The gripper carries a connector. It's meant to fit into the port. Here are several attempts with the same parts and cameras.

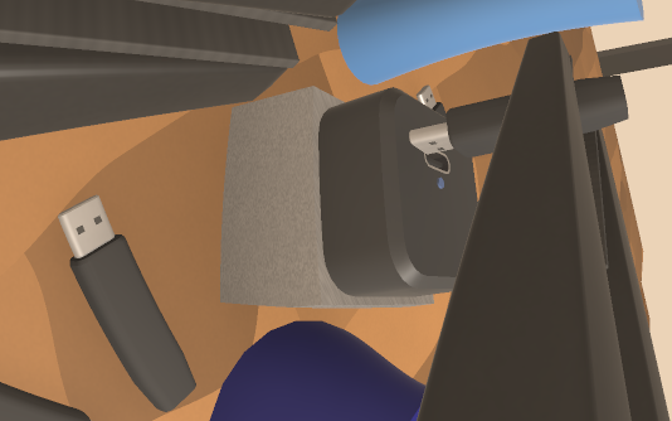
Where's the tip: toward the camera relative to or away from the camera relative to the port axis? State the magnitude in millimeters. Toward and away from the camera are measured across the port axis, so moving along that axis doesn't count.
toward, 10.1 mm
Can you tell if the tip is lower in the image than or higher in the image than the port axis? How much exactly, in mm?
higher, 3.8 mm
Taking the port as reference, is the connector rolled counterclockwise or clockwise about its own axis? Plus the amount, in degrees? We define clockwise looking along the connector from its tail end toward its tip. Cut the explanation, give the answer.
counterclockwise, 1°
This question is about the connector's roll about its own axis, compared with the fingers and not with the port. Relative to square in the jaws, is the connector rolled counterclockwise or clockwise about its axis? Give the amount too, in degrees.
counterclockwise, 27°
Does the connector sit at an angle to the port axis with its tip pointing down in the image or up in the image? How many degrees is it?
up, 3°
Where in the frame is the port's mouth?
[437, 160]
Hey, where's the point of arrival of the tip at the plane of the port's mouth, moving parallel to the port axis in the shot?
[406, 146]

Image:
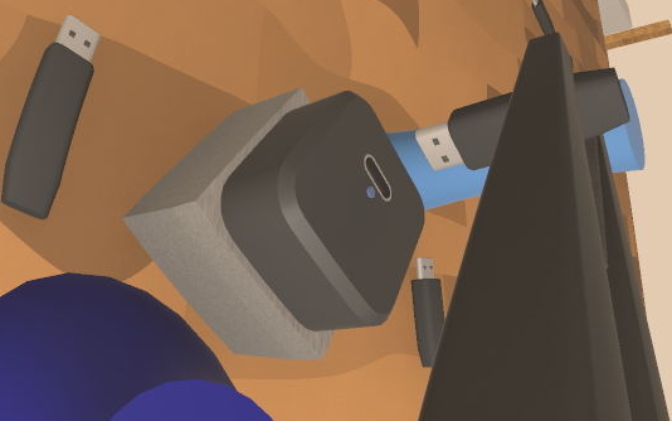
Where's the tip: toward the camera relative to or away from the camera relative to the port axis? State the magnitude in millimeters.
toward, 1.2 mm
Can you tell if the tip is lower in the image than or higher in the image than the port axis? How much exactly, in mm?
higher, 2.4 mm
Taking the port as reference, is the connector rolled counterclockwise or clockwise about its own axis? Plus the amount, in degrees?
counterclockwise, 1°
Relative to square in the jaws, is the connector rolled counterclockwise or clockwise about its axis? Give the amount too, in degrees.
clockwise, 14°
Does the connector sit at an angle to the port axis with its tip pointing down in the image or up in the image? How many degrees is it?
down, 1°
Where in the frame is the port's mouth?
[378, 178]
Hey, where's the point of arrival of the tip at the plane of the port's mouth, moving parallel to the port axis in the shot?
[371, 166]
